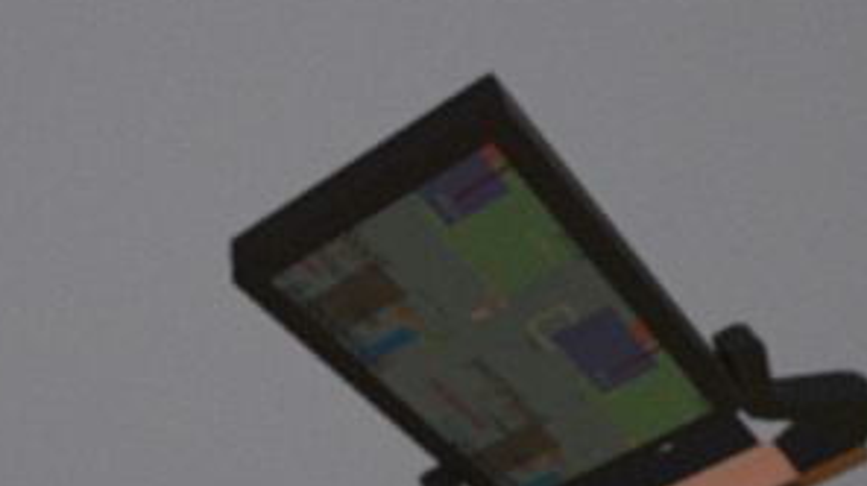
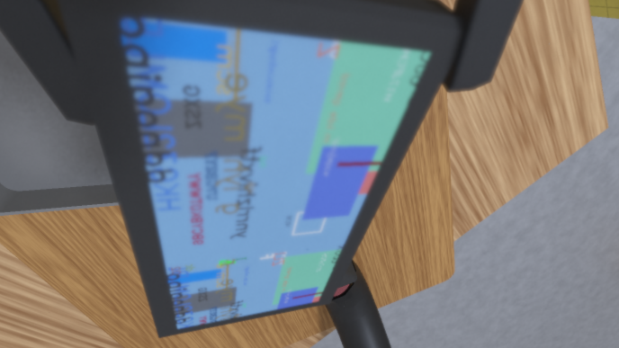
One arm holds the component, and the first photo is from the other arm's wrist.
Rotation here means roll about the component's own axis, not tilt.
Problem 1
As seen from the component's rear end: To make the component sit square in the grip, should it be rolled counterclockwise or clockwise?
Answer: Clockwise
